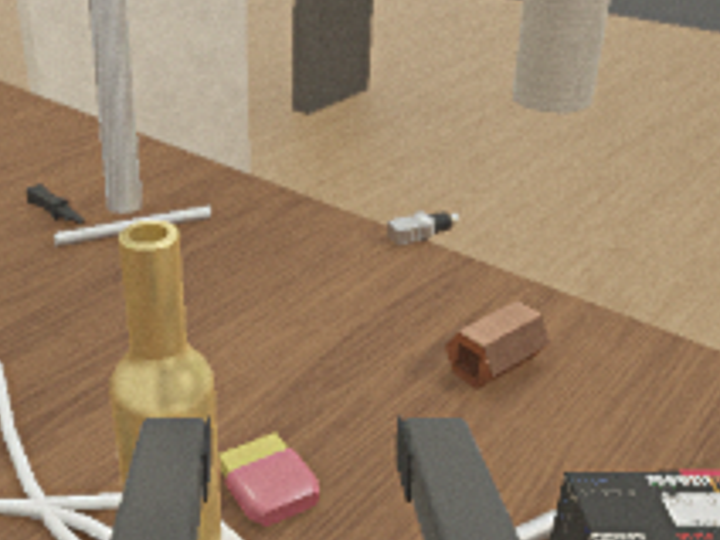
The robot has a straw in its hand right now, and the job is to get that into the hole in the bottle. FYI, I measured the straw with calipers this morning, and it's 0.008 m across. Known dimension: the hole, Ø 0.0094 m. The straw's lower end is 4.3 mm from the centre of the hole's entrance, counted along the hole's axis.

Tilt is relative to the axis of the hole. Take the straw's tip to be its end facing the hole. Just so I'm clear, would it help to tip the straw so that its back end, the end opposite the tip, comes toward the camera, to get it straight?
Yes

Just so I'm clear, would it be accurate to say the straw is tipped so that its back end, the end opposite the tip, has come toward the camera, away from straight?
No

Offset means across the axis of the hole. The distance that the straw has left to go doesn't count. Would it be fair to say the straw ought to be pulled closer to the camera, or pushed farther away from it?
pulled

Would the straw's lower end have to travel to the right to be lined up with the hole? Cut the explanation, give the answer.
Yes

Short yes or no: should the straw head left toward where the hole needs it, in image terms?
No
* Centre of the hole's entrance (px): (148, 233)
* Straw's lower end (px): (124, 206)
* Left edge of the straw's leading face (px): (107, 207)
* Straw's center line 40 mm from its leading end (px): (110, 32)
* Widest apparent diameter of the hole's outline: 41 px
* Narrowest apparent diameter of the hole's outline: 19 px
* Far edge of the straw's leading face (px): (124, 200)
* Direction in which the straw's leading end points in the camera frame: [0.01, 0.90, 0.43]
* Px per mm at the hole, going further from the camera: 2.1
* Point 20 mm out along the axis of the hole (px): (141, 152)
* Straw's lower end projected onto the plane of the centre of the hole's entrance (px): (126, 222)
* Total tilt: 4.4°
